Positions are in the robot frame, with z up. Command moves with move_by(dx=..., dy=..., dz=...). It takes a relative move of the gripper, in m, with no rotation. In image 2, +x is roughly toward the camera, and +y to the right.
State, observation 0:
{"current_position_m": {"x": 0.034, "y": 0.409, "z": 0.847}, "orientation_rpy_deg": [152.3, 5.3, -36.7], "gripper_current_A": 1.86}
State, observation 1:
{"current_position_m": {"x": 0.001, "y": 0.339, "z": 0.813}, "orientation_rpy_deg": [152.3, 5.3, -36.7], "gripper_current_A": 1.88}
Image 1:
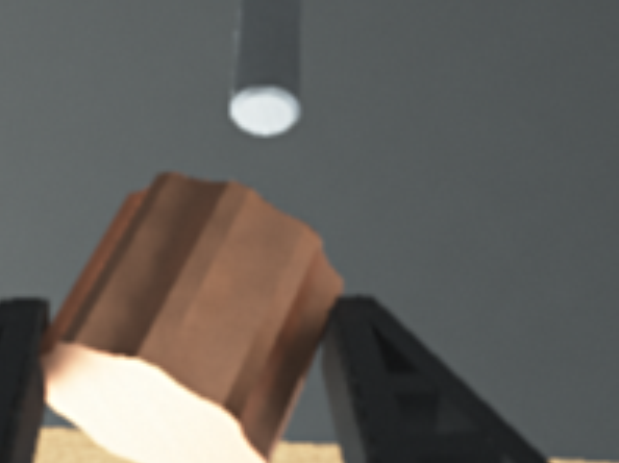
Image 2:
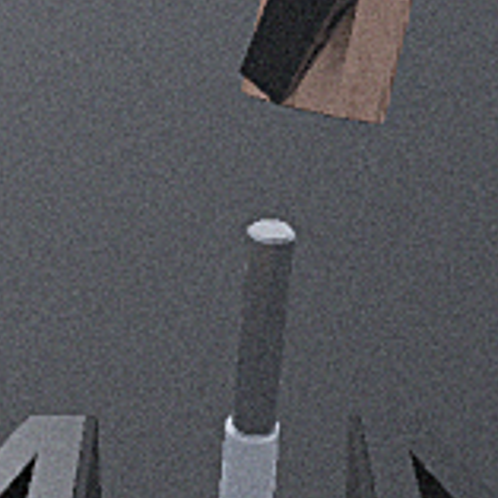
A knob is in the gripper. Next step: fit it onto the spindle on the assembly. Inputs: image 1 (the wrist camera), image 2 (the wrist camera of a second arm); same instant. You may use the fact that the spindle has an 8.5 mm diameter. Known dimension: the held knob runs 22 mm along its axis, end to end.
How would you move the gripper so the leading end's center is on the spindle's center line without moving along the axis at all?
move_by(dx=0.000, dy=-0.005, dz=0.000)

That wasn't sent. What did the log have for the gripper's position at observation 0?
{"x": 0.034, "y": 0.409, "z": 0.847}

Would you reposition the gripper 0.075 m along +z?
move_by(dx=0.000, dy=0.000, dz=0.075)
